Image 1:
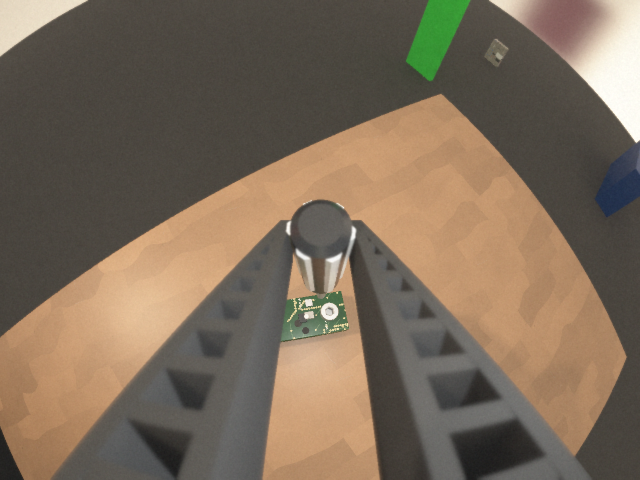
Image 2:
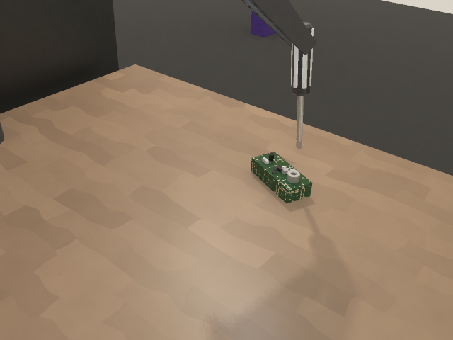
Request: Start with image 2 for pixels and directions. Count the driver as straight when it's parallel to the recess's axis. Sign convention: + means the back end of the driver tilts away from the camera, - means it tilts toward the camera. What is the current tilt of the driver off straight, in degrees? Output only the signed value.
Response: +4
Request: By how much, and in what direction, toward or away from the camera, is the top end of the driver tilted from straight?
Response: 4° away from the camera
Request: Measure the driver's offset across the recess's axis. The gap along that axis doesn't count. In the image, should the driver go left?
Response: Yes
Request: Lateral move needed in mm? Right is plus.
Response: -2.0 mm
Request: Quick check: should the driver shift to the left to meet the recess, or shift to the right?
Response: It should shift to the left.
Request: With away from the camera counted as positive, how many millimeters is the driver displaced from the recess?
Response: 13.2 mm
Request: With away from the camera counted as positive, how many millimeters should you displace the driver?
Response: -13.2 mm
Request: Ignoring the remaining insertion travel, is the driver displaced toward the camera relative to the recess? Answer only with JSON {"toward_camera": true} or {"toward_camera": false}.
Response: {"toward_camera": false}
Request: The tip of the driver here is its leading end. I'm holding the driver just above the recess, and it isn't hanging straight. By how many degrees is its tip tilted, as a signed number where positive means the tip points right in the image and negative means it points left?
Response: 6°
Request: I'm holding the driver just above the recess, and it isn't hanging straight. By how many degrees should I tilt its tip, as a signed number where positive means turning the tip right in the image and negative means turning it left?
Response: -6°
